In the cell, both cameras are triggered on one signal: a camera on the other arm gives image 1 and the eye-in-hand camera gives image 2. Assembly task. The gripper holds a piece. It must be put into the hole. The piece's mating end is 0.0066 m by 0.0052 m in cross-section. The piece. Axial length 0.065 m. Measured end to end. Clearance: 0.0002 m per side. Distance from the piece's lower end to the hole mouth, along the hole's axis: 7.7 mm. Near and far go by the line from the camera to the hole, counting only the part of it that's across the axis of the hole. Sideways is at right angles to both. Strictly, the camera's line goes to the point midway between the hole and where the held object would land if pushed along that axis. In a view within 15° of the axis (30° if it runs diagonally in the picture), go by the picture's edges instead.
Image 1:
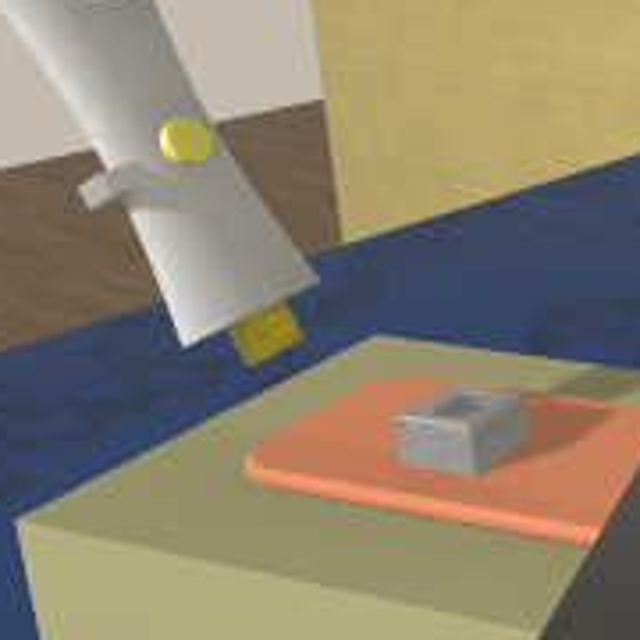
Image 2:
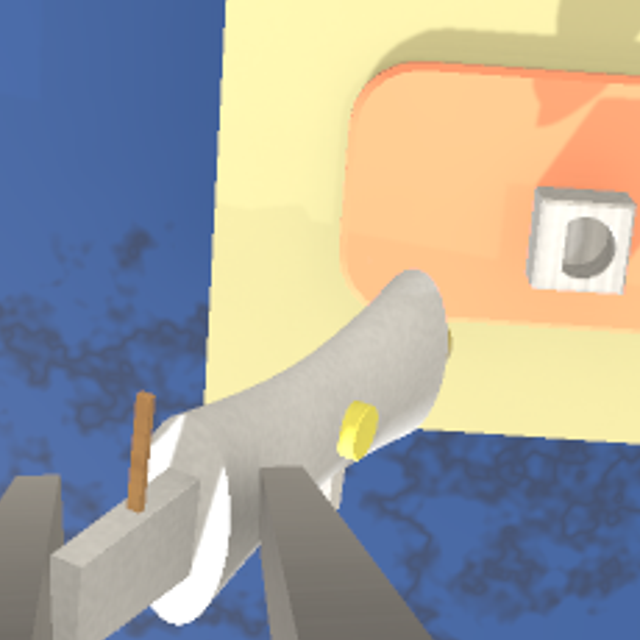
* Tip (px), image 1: [276, 352]
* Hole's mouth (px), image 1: [460, 403]
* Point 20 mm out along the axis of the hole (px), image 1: [441, 237]
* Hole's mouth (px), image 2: [584, 248]
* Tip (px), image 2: [424, 339]
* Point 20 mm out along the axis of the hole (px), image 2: [618, 308]
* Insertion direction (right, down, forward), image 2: [0.02, -0.31, 0.95]
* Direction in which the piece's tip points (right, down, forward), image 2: [0.47, -0.26, 0.84]
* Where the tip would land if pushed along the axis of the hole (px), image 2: [419, 315]
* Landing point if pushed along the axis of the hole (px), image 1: [286, 415]
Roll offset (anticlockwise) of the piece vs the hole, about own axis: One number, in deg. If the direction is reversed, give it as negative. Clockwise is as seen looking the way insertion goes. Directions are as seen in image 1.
-3
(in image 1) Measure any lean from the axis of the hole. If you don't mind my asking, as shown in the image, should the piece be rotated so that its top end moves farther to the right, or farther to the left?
Its top end should move 20° farther to the right.
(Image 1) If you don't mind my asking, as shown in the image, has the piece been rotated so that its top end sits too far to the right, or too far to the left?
Its top end sits 20° too far to the left.
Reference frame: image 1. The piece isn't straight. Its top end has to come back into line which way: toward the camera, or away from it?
toward
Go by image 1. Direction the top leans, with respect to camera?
Away from the camera.
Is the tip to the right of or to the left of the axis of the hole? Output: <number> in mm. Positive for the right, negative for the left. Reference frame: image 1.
-18.7
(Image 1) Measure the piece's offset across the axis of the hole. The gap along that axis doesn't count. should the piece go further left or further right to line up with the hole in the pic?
further right
